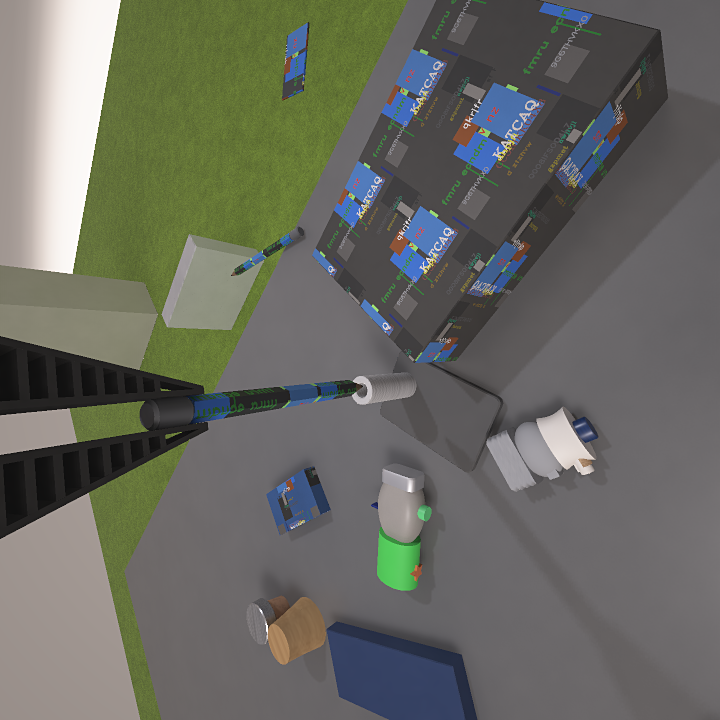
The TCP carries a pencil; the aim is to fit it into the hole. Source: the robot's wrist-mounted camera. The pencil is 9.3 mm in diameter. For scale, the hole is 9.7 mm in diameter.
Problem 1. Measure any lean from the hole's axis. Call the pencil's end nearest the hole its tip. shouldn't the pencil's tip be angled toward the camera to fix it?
yes
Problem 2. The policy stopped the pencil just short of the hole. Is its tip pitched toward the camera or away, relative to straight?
Its tip is pitched away from the camera.
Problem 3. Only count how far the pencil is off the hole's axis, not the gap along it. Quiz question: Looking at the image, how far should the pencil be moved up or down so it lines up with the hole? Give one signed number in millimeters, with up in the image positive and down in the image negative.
-2.4 mm
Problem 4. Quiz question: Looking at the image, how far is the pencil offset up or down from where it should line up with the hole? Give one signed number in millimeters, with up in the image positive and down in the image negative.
+2.4 mm
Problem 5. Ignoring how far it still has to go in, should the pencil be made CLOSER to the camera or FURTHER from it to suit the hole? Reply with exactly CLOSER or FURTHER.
FURTHER
